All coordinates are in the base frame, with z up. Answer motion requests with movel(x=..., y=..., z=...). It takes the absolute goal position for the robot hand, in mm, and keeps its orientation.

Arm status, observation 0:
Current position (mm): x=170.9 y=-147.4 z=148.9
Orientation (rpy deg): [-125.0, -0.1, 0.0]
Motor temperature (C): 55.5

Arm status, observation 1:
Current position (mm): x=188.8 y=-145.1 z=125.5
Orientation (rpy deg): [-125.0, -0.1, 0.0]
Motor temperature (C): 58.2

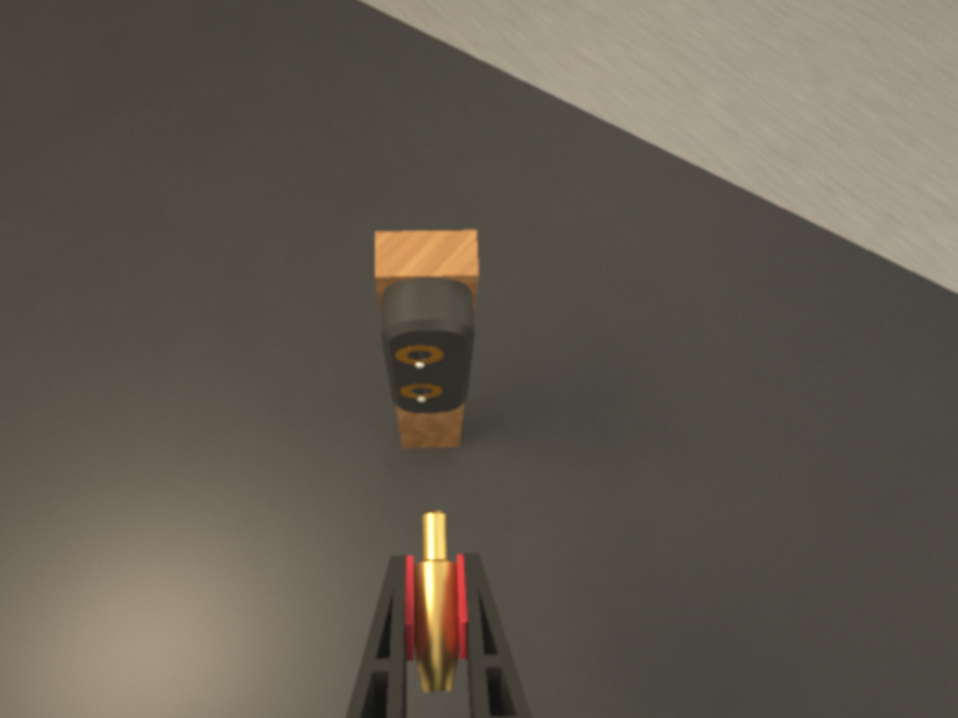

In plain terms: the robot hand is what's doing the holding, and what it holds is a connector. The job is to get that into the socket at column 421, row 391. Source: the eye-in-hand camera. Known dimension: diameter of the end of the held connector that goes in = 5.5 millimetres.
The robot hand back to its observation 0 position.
movel(x=170.9, y=-147.4, z=148.9)
